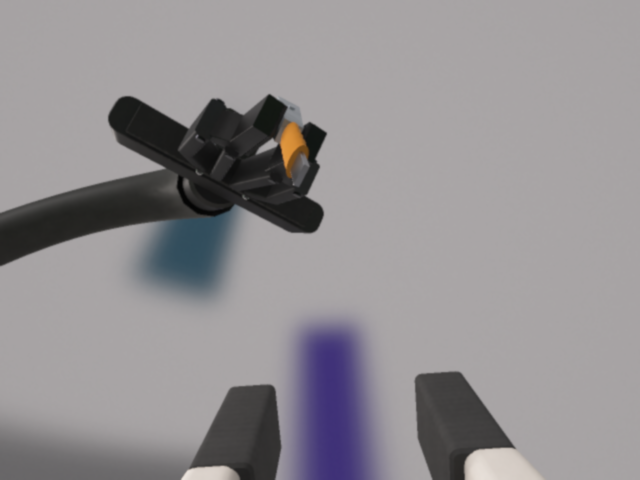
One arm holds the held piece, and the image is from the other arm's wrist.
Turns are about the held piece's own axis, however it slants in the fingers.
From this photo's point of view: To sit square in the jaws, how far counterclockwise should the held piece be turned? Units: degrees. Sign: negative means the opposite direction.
-7
